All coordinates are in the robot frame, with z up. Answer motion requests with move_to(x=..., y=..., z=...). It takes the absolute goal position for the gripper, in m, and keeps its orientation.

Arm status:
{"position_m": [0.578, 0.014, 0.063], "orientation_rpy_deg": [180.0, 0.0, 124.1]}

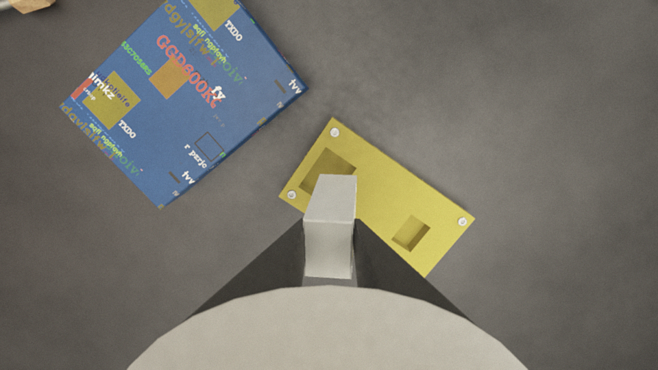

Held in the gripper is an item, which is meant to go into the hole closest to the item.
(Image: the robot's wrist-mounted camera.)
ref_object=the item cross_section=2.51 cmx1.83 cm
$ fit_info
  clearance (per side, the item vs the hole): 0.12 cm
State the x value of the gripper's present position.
0.578
